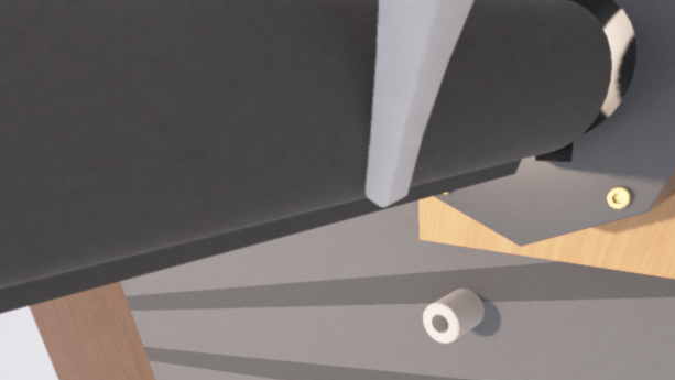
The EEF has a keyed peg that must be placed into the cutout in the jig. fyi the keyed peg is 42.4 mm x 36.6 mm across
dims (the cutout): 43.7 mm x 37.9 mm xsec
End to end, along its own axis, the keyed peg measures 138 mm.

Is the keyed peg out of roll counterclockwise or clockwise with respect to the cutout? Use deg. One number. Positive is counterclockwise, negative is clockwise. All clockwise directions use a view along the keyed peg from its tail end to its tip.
-24
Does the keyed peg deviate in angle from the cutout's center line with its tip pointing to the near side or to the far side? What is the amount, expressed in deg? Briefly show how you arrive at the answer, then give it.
Tip at (542, 80)
50 mm back along its center line: (411, 95)
If it were straight, that would be at (431, 98)
The difference has a component of 21.2 px to the far side
At about 4.04 px/mm, that's 21.2 / 4.04 = 5.2 mm
Its tail end leans asin(5.2 / 50) = 6° that way, so its tip points to the near side
Final answer: 6° to the near side
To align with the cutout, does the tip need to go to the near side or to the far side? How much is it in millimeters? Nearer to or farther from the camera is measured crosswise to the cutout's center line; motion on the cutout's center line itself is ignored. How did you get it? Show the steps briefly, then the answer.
Tip at (542, 80), cutout at (560, 69)
Gap along the axis ≈ 13.5 mm
Pushed straight in, it lands at (563, 77)
Its miss has a component of 3.9 px to the near side
Scale that way ≈ 3.7 px/mm
Offset = 3.9 / 3.7 = 1.1 mm
Final answer: 1.1 mm to the far side
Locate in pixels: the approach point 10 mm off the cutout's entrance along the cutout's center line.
(544, 71)
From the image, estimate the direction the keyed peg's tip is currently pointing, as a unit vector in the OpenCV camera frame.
[0.78, -0.30, 0.55]
